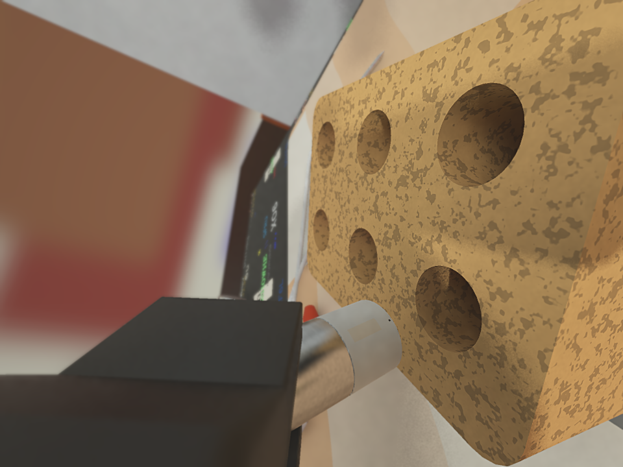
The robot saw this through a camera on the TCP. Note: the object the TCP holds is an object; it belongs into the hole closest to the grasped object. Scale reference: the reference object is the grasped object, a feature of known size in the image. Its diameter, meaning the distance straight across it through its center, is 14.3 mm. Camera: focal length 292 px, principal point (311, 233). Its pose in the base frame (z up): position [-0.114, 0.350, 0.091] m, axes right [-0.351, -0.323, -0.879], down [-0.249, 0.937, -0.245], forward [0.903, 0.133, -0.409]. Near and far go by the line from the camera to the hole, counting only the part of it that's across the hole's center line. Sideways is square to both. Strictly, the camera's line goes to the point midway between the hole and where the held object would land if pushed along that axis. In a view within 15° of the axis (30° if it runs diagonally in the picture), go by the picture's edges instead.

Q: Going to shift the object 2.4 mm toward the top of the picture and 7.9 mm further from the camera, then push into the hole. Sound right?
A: Not yet. That move goes the wrong way. Tilt the object's back end 11 degrees toward the top of the picture and 9 degrees further from the camera, pivoting on its tip. Shift the object 2.4 mm toward the top of the picture and 7.9 mm nearer to the camera. Then guide it straight in.
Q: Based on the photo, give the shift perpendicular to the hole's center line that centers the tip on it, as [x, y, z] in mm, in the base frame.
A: [-4.9, -6.3, 2.0]
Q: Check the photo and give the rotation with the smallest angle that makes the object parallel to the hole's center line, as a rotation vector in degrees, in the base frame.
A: [3, 13, -4]
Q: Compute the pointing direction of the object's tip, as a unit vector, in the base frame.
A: [0.24, -0.34, -0.91]
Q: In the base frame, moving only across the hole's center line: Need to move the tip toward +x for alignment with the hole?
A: No
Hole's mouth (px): (444, 307)
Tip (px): (374, 333)
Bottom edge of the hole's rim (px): (458, 352)
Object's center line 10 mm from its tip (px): (336, 352)
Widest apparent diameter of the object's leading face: 76 px
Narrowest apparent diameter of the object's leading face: 43 px
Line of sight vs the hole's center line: 47 degrees
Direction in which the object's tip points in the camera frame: [0.83, -0.16, 0.54]
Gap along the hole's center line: 12.0 mm
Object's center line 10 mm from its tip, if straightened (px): (330, 342)
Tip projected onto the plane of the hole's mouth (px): (422, 324)
